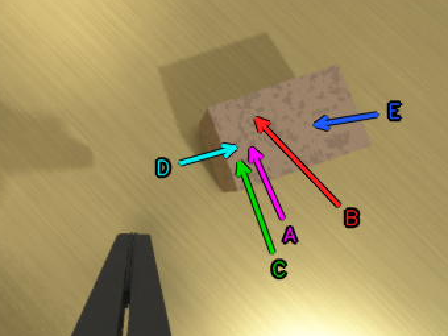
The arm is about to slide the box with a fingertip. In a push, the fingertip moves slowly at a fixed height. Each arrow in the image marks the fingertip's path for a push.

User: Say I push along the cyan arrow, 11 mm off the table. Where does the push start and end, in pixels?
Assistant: From (181, 163) to (234, 147)

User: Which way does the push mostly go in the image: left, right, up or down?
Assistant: right

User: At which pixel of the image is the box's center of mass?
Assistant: (275, 134)

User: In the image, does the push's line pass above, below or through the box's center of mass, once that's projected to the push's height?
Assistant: Through it

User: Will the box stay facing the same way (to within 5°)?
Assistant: Yes
